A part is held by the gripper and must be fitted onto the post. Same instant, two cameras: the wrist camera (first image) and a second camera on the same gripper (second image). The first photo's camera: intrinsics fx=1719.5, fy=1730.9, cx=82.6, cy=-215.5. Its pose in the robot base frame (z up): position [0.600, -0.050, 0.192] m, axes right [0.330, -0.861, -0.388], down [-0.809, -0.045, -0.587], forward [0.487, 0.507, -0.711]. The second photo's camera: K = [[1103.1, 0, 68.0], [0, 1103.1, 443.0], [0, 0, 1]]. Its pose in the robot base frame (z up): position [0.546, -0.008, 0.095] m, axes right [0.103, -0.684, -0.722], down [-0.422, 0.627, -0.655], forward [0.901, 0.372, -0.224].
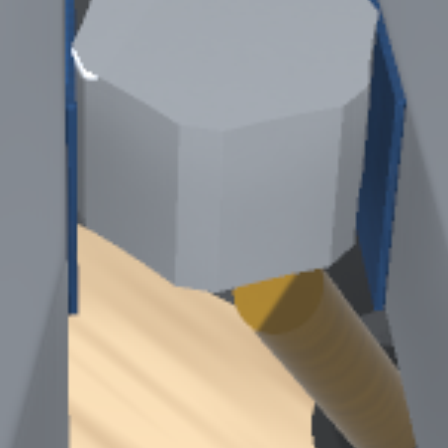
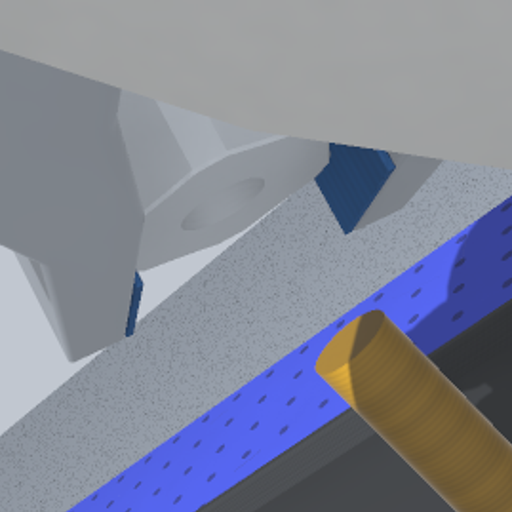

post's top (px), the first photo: (278, 287)
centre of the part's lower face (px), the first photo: (220, 186)
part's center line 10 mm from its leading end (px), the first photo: (225, 81)
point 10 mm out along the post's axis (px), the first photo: (239, 238)
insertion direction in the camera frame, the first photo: [0.39, 0.59, 0.71]
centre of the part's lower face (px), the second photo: (223, 204)
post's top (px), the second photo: (348, 341)
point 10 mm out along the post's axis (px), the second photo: (272, 264)
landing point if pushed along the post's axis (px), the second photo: (349, 333)
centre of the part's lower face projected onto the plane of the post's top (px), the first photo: (286, 271)
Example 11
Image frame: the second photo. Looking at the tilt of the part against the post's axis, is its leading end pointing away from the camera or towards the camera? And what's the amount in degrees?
towards, 27.3°
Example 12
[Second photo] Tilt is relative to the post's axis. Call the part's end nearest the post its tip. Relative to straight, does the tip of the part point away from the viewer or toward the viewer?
toward
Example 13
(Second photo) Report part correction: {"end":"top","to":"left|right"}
{"end":"top","to":"left"}
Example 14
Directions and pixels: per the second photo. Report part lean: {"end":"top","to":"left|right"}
{"end":"top","to":"right"}
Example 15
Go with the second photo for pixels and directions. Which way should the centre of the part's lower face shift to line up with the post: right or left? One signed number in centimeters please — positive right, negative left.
-0.1
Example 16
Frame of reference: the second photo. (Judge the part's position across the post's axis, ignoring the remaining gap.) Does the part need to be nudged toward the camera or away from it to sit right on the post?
Toward it
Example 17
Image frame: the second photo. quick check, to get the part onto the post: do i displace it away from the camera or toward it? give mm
toward the camera, 1 mm
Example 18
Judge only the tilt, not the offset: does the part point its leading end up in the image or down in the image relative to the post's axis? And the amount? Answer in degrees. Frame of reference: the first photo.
down, 21.9°
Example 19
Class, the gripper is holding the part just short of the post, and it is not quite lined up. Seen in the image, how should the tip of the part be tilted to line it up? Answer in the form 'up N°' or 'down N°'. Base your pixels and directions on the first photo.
up 21.9°
